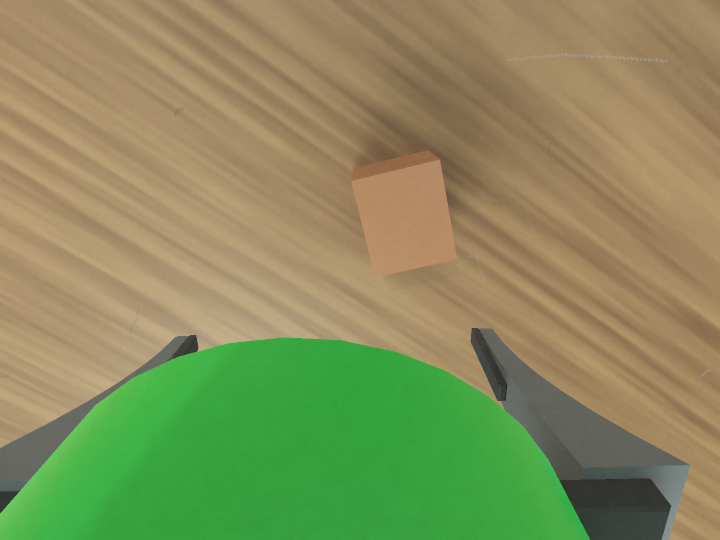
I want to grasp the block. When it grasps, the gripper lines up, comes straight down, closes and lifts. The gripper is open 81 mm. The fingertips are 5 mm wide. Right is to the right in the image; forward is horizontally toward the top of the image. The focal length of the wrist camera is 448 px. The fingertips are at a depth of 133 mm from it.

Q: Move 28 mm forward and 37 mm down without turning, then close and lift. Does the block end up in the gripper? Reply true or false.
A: true
